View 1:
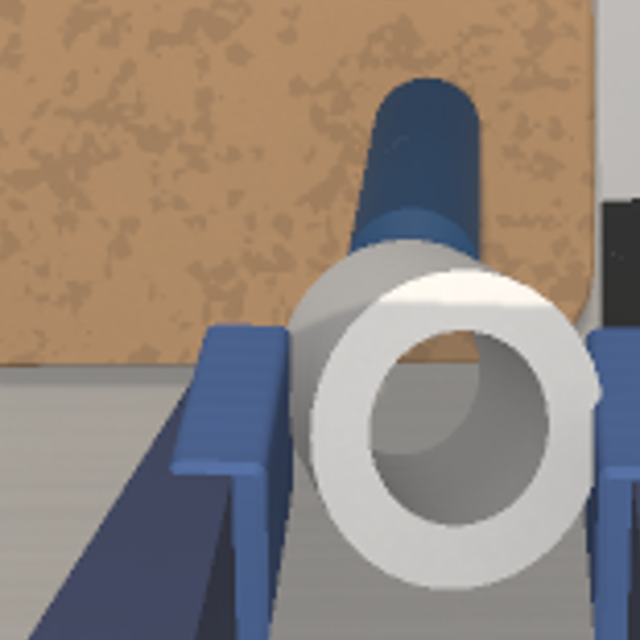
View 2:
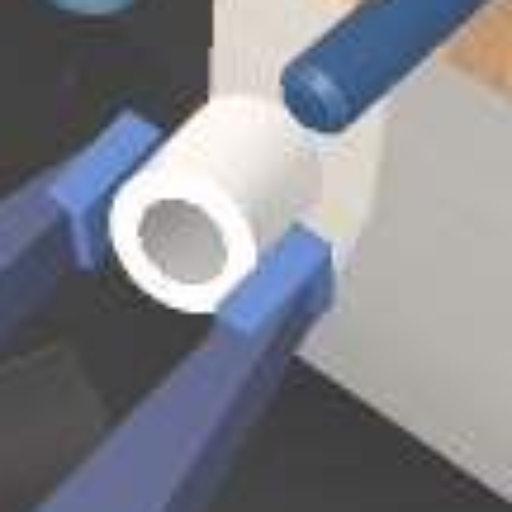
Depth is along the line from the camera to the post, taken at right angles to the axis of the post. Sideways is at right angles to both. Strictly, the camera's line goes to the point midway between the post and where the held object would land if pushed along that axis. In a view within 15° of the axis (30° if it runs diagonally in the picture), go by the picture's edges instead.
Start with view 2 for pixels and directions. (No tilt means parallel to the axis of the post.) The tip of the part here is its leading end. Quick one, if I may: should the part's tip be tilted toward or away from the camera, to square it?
Toward
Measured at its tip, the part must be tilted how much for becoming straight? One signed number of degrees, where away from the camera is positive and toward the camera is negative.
-20.0°
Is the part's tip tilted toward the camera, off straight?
No.
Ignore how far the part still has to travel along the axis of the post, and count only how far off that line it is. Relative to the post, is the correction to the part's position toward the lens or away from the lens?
Toward the lens
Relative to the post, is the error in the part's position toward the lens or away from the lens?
Away from the lens
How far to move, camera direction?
2.4 mm toward the camera.
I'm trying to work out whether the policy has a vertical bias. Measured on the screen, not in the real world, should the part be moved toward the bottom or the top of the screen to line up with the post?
Top
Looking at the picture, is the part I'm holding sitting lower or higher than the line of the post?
lower
